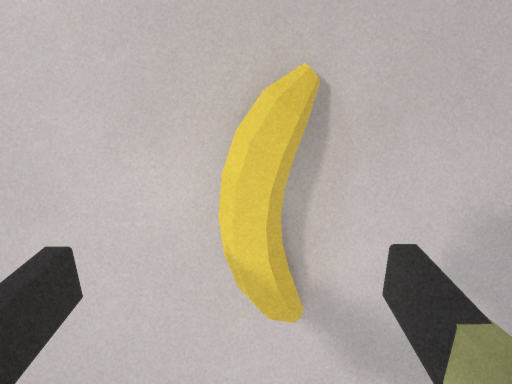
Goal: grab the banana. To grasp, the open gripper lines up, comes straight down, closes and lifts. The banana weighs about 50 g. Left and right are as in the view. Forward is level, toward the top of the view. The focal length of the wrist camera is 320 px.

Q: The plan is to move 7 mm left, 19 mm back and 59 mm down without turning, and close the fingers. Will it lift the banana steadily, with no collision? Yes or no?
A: Yes

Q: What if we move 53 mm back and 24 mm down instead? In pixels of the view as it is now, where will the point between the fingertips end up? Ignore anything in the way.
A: (239, 348)
